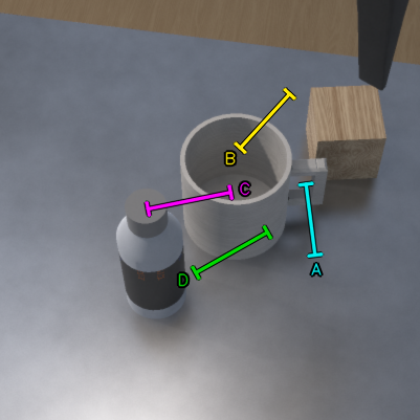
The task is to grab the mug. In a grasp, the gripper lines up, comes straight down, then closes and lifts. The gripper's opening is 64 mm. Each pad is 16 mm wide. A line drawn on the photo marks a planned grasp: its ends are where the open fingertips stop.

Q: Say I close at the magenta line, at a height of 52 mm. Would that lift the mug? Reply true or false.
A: true
